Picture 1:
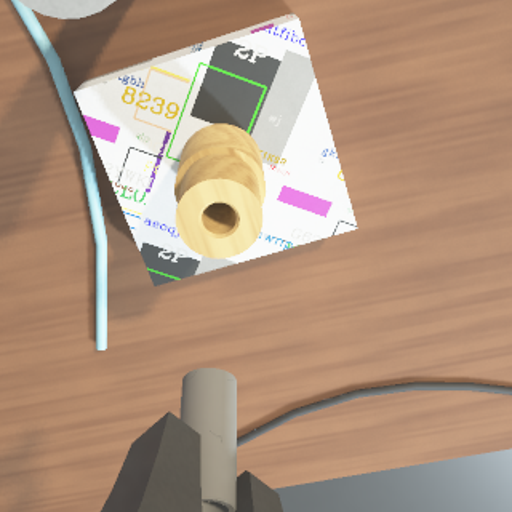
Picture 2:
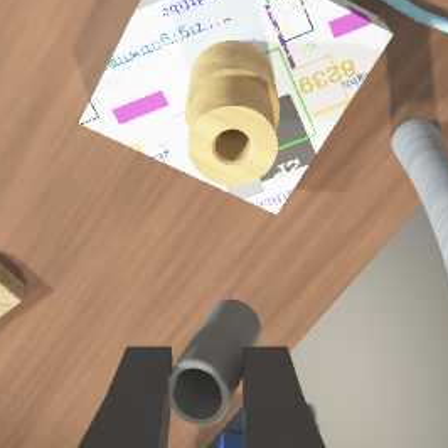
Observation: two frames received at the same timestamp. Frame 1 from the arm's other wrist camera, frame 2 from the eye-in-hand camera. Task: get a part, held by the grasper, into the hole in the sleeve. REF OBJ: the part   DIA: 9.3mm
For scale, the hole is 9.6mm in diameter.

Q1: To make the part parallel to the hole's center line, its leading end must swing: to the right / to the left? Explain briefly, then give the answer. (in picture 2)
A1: Leading end at [233, 326]
20 mm back along its center line: [197, 393]
If it were straight, that would be at [234, 434]
The difference has a component of 37.1 px to the left
At about 7.24 px/mm, that's 37.1 / 7.24 = 5.1 mm
Its back end leans asin(5.1 / 20) = 15° that way, so its leading end points to the right
Final answer: Left
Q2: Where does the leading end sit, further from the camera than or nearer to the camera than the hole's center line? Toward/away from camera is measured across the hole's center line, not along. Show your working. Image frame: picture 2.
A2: Picture 2: leading end at [233, 326], hole at [232, 146]
Picture 1: leading end at [209, 381], hole at [219, 219]
Let g be the gap along the axis, d the offset away from picture 2's camera, and s the offset to the right in picture 2
s ≈ 0.1 mm
In picture 2 it looks 29.8 mm out along the axis: 0.48 g + 0.88 d = 29.8
In picture 1 it looks 27.7 mm out along the axis: 0.42 g - 0.68 d - 0.6 s = 27.7
Solving: g = 64.2 mm, d = -1.2 mm
Final answer: Nearer
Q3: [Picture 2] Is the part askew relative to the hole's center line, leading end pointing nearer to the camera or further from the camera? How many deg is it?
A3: Further, 17°
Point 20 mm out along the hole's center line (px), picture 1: [217, 255]
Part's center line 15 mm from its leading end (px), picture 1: [205, 473]
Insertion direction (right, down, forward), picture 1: [0.00, -0.33, 0.94]
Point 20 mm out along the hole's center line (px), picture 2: [232, 188]
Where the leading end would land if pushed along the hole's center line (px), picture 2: [232, 143]
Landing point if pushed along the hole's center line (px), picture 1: [216, 221]
